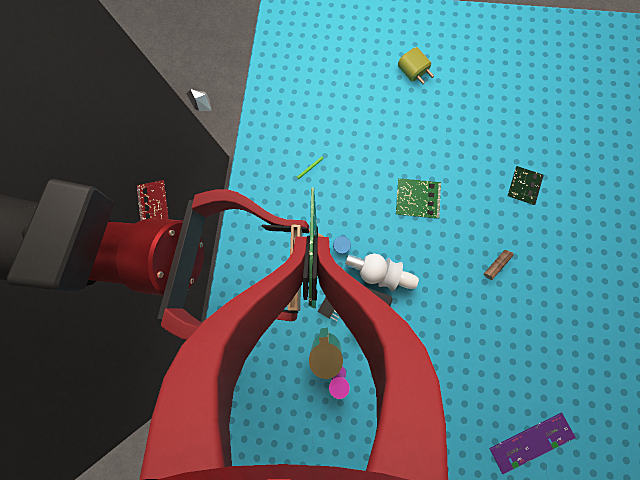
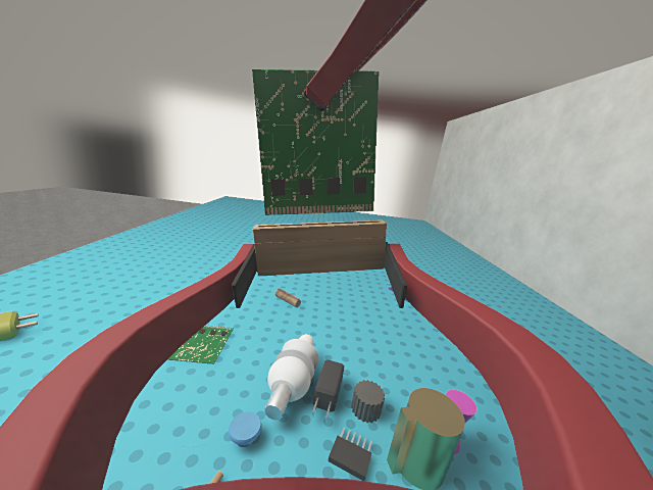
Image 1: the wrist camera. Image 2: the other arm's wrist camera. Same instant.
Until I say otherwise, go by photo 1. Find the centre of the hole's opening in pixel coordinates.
(294, 265)

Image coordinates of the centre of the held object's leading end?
(315, 266)

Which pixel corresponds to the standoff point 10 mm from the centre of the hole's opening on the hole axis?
(292, 262)

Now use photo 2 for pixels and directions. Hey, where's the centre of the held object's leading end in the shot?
(320, 213)

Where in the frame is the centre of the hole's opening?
(320, 223)

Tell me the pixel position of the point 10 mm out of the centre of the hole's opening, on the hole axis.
(320, 203)

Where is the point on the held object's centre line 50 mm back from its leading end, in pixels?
(317, 108)

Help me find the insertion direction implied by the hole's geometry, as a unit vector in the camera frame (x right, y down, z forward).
[0.02, 0.95, 0.30]

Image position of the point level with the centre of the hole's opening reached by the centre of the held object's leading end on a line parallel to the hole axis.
(320, 217)

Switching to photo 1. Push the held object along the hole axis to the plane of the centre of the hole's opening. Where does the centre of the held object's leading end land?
(315, 267)

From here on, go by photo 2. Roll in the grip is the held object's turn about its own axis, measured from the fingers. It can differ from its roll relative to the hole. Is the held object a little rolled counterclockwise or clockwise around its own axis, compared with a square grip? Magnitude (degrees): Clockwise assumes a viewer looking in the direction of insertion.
0°

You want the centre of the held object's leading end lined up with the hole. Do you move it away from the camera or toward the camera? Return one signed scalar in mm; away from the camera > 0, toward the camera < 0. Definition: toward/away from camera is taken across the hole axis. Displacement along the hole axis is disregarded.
-16

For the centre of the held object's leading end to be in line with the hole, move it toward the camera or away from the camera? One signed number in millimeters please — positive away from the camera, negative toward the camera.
-16

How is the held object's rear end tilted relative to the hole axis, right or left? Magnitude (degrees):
0°

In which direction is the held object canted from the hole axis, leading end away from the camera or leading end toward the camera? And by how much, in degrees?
0°
